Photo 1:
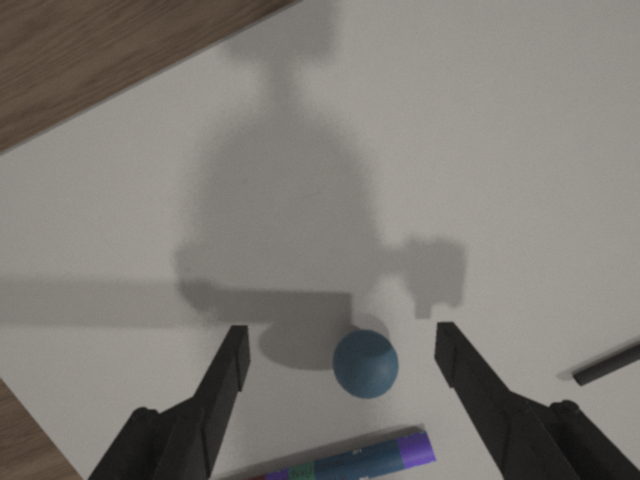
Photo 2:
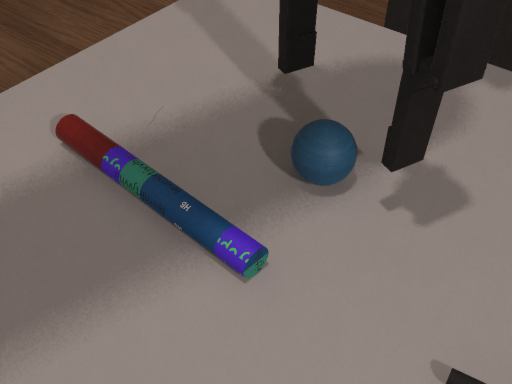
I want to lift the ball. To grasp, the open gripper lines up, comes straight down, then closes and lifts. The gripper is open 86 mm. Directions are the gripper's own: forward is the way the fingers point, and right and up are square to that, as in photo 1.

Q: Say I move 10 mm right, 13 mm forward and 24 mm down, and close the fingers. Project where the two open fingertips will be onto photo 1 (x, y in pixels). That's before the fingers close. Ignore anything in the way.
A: (276, 370) and (443, 367)

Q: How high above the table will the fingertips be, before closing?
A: 16 mm

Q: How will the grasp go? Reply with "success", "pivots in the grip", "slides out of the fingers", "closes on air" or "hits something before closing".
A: success
